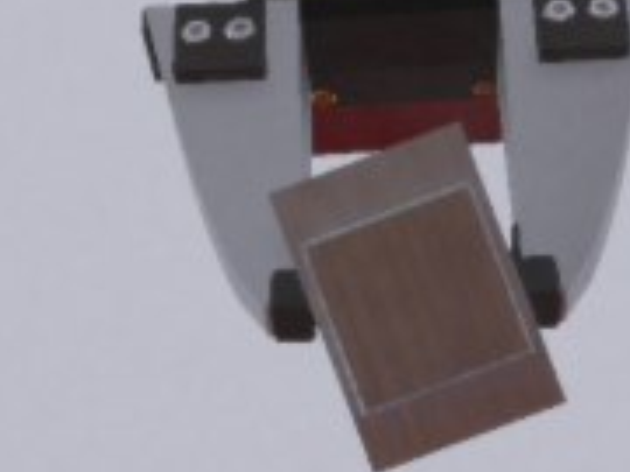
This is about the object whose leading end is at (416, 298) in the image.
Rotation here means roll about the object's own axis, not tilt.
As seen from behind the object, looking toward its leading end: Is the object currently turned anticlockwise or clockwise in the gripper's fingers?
Clockwise
